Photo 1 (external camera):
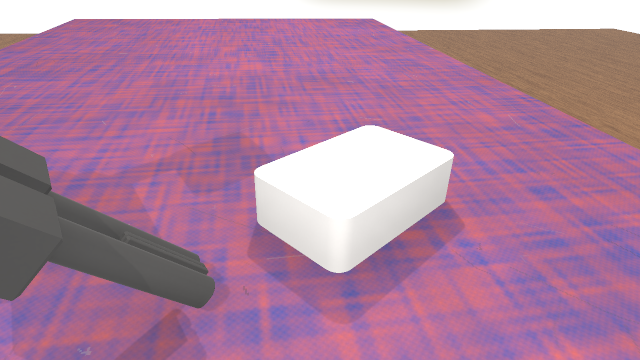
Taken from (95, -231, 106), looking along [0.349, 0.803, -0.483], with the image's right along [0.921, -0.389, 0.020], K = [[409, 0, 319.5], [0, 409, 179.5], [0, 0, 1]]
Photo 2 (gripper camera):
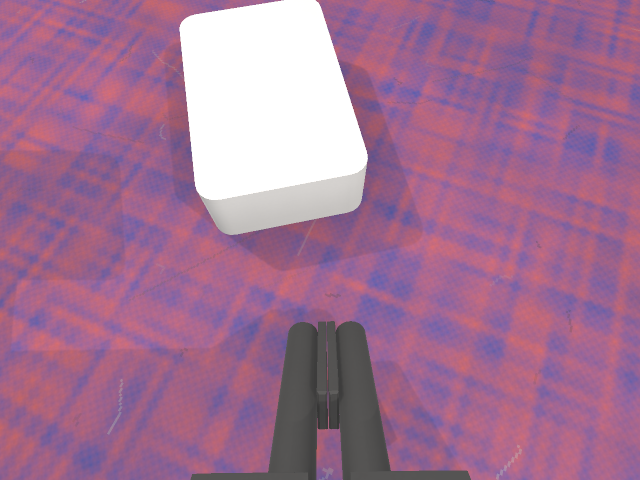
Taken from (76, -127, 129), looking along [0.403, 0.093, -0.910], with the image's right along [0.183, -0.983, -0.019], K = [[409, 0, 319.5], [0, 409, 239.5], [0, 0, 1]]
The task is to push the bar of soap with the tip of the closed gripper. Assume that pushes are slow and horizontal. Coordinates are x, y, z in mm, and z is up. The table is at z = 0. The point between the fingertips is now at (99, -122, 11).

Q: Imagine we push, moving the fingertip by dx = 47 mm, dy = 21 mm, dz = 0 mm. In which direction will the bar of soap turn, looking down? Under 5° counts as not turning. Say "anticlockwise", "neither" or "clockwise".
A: neither
